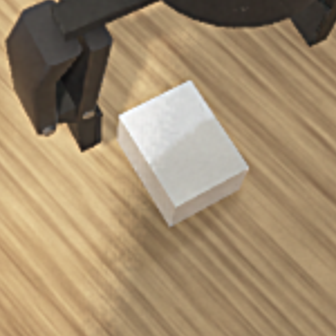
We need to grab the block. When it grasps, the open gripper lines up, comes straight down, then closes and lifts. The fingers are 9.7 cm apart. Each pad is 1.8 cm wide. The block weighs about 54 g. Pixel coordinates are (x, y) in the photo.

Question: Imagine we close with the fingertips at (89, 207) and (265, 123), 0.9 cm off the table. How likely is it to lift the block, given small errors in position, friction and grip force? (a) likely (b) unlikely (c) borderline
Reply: a
